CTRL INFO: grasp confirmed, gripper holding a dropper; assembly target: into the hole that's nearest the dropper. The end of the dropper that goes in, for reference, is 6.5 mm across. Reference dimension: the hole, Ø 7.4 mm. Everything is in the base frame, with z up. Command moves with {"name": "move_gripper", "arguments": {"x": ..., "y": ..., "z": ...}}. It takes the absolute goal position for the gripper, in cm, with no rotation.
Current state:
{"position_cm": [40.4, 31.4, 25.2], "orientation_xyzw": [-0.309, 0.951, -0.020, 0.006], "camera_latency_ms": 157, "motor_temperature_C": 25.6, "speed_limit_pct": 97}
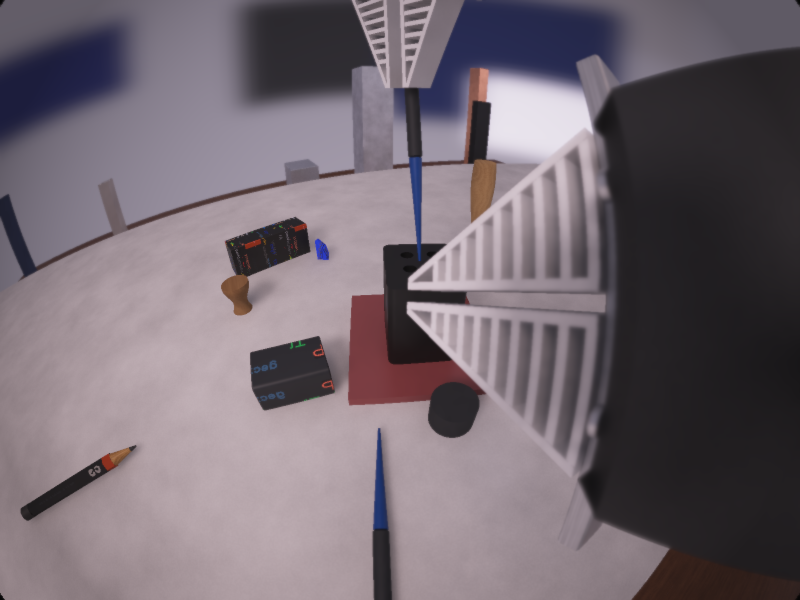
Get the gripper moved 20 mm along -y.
{"name": "move_gripper", "arguments": {"x": 40.4, "y": 29.4, "z": 25.2}}

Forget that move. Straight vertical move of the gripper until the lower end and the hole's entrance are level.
{"name": "move_gripper", "arguments": {"x": 40.4, "y": 31.4, "z": 24.7}}

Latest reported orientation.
[-0.309, 0.951, -0.020, 0.006]
